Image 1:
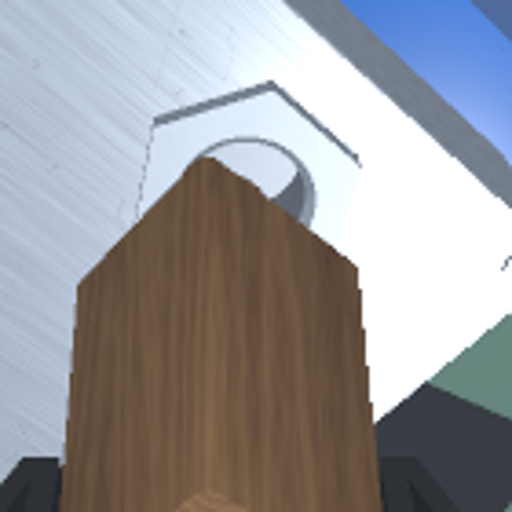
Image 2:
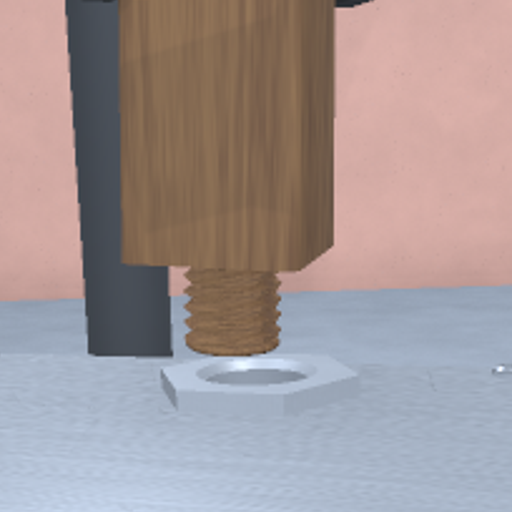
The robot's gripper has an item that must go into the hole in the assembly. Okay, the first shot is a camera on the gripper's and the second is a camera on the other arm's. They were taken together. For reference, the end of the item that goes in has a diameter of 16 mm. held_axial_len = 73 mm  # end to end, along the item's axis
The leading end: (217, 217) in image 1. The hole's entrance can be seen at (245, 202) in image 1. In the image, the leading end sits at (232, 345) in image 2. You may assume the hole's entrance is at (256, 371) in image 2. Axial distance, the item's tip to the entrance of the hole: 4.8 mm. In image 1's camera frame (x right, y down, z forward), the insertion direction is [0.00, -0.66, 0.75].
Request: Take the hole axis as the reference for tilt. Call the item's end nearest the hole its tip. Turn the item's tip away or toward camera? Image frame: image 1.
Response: away
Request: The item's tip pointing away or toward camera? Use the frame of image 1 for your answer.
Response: toward
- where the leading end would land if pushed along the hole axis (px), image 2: (233, 373)
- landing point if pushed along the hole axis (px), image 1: (217, 200)
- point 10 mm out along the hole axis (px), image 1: (246, 238)
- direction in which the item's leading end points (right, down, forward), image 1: [-0.01, -0.71, 0.70]
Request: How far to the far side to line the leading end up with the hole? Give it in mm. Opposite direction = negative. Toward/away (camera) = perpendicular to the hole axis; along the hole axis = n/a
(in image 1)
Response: 0.4
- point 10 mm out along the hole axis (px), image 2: (254, 311)
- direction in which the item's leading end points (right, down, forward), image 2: [0.01, 0.96, 0.26]
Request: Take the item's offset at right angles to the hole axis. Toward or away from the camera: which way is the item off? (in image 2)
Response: Toward the camera
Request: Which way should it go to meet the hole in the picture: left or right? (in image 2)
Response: Right
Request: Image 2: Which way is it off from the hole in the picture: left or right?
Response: Left
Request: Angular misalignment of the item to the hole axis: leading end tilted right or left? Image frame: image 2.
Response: left
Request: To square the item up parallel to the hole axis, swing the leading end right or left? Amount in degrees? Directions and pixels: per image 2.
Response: right, 2°
